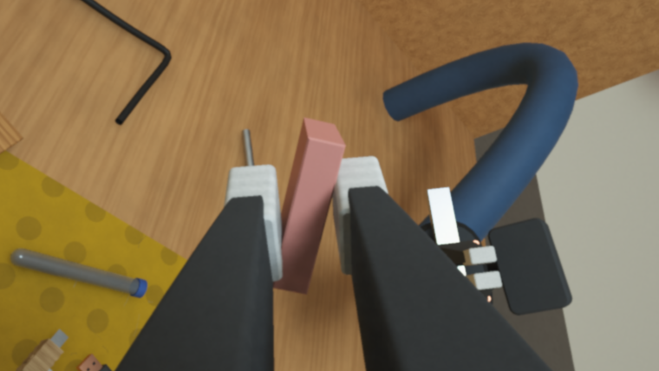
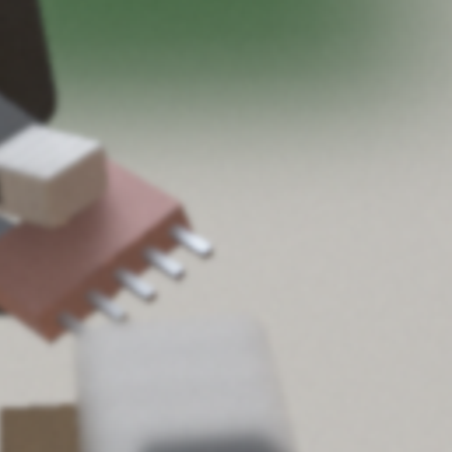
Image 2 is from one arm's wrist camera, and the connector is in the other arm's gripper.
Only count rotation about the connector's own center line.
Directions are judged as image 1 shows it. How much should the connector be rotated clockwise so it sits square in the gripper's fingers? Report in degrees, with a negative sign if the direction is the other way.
-17.7
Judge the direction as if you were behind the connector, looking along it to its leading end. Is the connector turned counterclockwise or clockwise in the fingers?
clockwise
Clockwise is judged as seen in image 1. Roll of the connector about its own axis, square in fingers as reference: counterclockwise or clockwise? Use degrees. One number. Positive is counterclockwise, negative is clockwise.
-17.7
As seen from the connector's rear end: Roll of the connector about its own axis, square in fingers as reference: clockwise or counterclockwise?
clockwise
